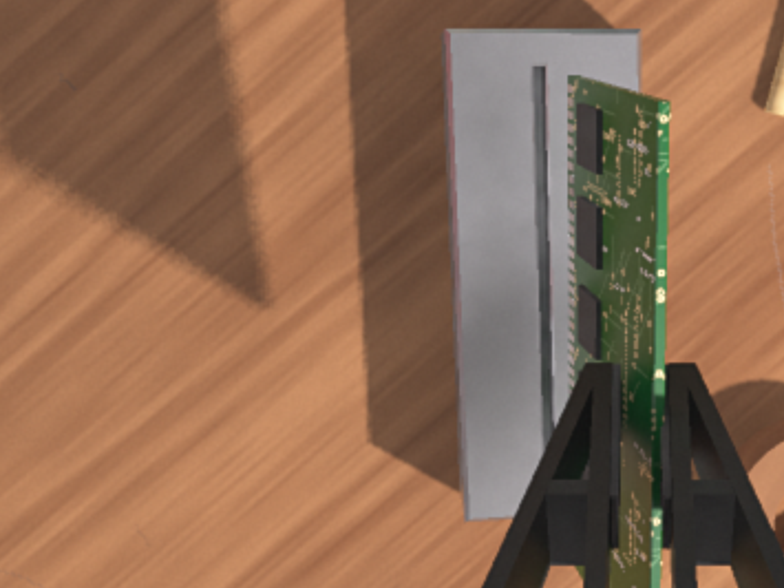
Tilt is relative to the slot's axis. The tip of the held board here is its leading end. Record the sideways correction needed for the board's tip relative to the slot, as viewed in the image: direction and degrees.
Right, 6°

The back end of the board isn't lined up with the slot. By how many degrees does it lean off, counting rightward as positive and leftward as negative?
+6°

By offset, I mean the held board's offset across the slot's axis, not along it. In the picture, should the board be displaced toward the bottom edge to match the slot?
No

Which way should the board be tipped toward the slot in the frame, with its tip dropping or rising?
dropping

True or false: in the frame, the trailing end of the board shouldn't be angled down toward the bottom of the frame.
True

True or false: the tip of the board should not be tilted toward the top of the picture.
True
